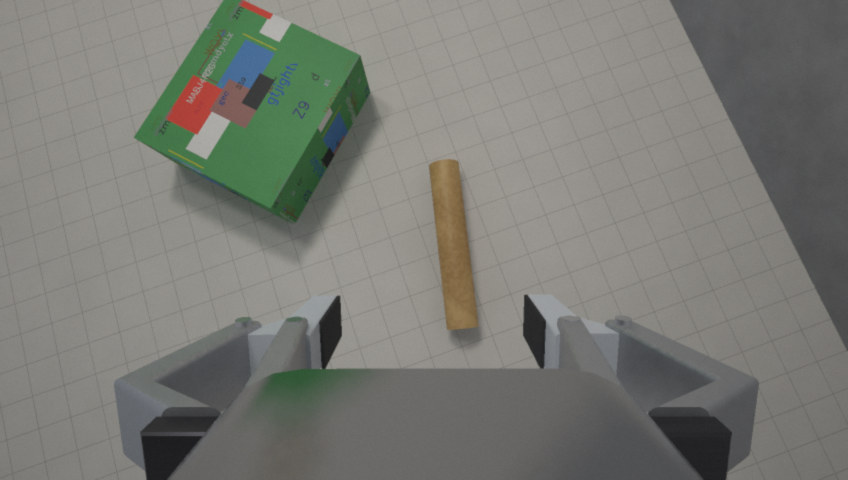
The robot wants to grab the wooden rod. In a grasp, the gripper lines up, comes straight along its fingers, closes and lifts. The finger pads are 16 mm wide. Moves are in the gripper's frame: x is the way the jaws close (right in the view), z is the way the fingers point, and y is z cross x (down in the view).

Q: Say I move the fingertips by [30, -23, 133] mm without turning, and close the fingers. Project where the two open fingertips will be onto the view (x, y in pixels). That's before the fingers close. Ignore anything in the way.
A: [426, 211] and [530, 210]

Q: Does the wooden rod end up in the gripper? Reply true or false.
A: true

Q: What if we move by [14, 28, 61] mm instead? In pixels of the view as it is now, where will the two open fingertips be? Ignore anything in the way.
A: [394, 327] and [525, 326]

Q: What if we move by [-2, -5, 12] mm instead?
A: [342, 294] and [513, 293]

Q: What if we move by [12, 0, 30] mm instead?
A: [382, 292] and [537, 291]

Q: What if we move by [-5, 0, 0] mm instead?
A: [326, 315] and [508, 315]
